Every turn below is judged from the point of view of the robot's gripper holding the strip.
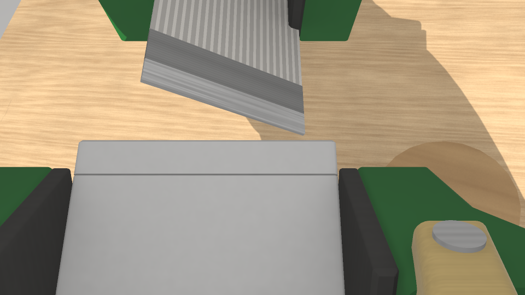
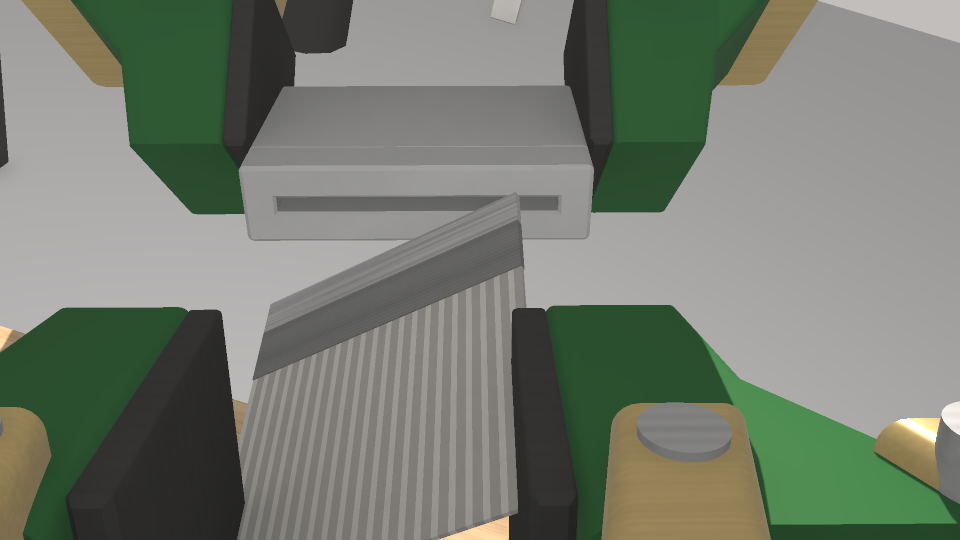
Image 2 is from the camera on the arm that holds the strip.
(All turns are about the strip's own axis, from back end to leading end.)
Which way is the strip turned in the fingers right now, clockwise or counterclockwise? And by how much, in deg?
29° counterclockwise

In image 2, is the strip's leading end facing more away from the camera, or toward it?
Away
